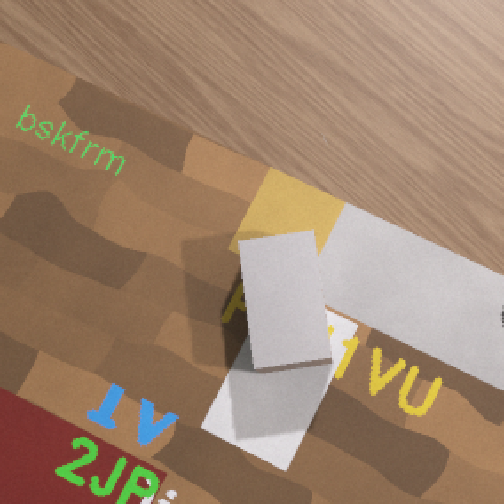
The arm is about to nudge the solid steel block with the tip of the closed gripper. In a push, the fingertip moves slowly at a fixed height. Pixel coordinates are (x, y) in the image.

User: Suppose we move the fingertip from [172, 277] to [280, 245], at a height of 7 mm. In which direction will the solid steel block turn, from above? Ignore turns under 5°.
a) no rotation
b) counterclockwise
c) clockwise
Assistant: c
